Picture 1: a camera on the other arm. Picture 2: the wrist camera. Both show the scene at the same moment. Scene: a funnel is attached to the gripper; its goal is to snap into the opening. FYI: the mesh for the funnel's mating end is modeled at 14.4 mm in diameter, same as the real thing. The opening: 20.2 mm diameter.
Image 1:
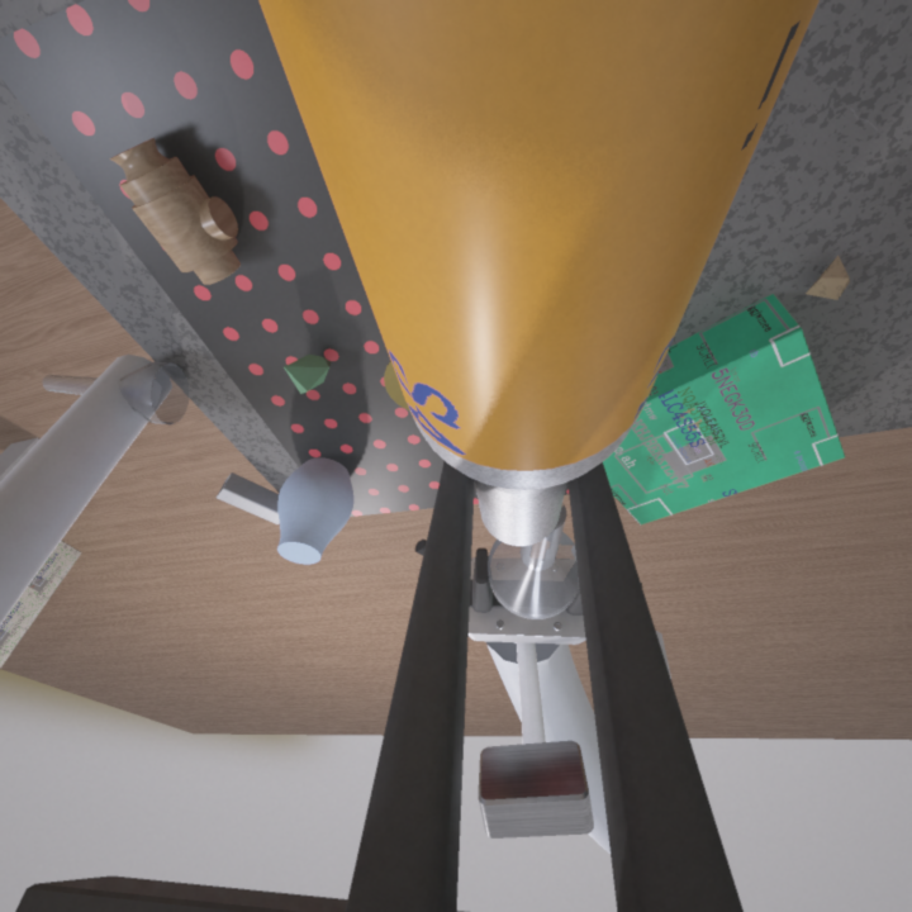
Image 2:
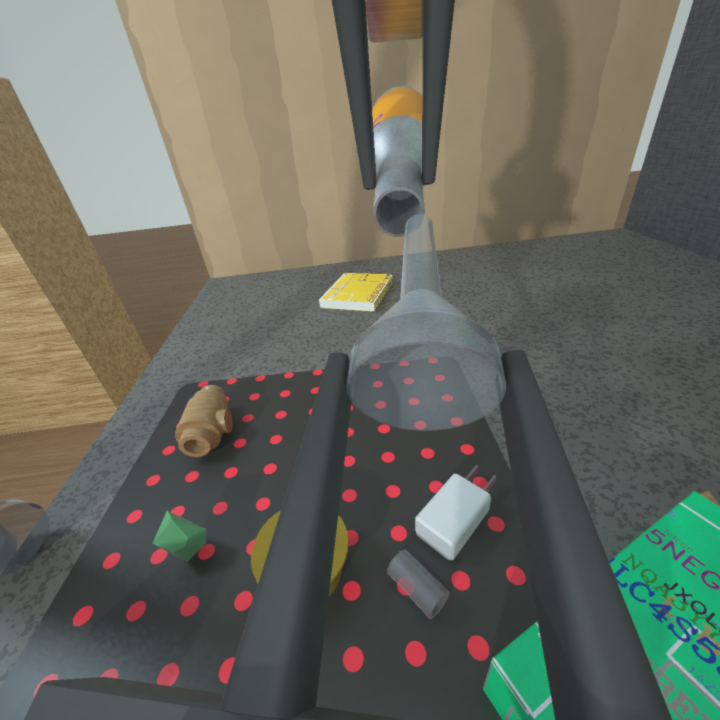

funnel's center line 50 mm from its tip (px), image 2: [421, 306]
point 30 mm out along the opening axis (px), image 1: [519, 539]
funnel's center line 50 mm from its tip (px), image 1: [538, 553]
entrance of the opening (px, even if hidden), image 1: [519, 507]

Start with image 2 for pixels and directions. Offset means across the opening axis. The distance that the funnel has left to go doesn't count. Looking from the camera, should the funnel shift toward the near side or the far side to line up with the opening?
Near side
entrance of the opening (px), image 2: [398, 213]

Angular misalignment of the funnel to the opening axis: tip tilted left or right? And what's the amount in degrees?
right, 0.8°
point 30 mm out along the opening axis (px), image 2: [398, 250]

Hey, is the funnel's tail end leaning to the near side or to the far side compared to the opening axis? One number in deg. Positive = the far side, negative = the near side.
2.0

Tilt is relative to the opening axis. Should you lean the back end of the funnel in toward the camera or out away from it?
toward
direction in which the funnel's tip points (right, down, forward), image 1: [-0.10, -0.44, -0.89]
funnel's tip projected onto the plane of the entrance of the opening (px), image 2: [418, 216]
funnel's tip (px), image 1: [547, 512]
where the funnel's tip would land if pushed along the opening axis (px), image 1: [549, 500]
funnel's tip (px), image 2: [419, 226]

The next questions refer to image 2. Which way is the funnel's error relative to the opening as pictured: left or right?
Right

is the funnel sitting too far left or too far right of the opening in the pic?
too far right
